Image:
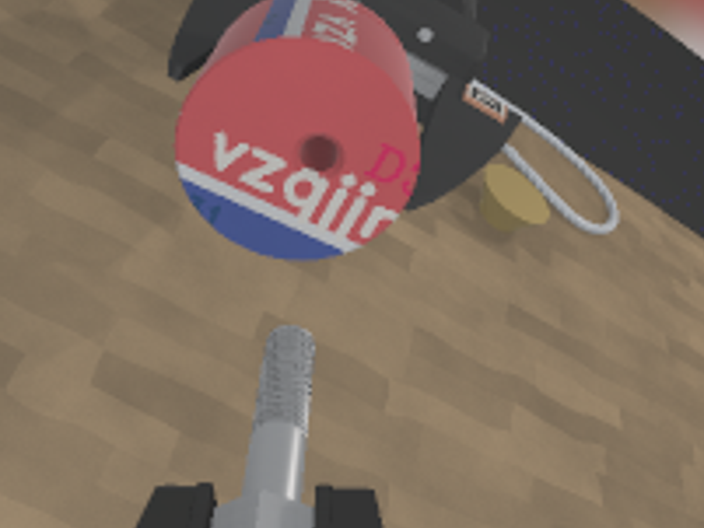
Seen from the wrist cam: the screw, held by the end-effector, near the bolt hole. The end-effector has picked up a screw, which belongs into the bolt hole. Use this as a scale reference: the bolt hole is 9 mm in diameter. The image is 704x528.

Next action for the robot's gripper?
It's lined up and straight, so slide it straight in.
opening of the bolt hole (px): [318, 157]
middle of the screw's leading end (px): [290, 343]
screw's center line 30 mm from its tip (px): [273, 483]
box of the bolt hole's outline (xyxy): [298, 139, 337, 174]
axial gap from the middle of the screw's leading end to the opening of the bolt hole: 70 mm
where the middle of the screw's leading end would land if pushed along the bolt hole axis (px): [317, 157]
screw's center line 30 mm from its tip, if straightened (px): [272, 483]
